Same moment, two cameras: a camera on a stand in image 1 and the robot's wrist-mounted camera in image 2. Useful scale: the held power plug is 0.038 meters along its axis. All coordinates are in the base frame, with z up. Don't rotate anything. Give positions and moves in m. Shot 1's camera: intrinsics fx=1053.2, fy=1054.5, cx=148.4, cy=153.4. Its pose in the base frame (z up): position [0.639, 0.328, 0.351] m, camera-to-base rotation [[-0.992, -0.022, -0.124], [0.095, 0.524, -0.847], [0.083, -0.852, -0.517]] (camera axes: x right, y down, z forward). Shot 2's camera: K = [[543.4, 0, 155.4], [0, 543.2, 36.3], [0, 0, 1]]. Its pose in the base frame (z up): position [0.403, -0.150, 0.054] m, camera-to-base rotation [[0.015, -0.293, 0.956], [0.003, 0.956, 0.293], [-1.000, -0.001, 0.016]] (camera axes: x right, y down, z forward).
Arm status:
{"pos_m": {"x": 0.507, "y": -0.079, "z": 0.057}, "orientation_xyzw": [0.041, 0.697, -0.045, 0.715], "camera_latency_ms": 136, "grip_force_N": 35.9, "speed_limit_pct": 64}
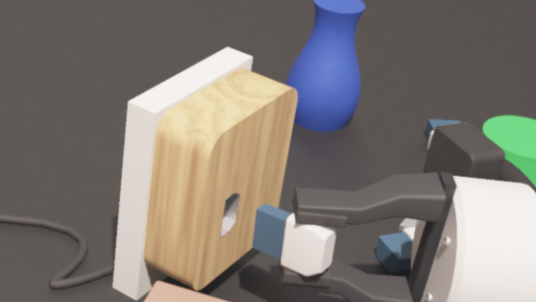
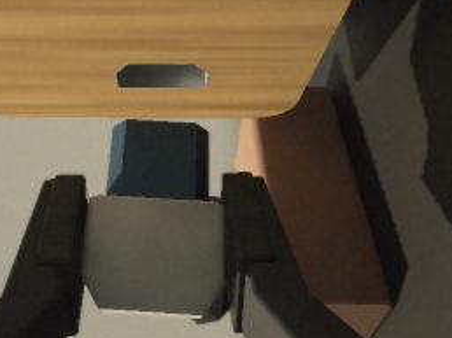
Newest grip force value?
35.9 N

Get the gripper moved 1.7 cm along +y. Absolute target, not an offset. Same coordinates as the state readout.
{"x": 0.507, "y": -0.062, "z": 0.057}
